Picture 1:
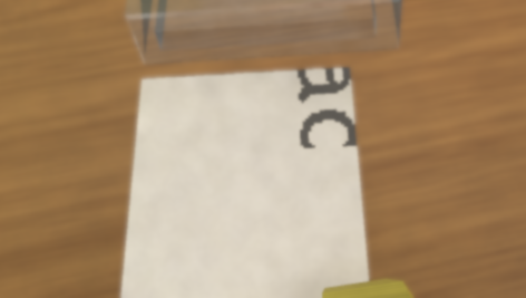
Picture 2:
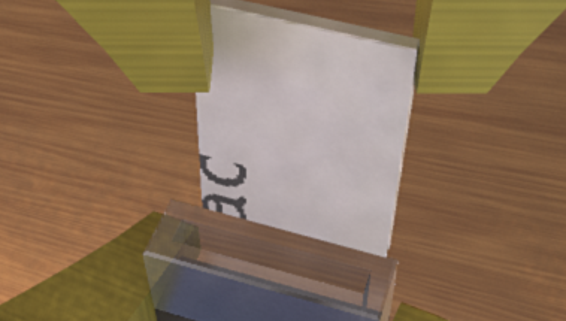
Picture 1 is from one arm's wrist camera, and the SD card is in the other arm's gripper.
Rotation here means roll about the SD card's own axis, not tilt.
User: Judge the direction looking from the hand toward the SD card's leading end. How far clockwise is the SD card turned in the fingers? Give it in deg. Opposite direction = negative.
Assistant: 17
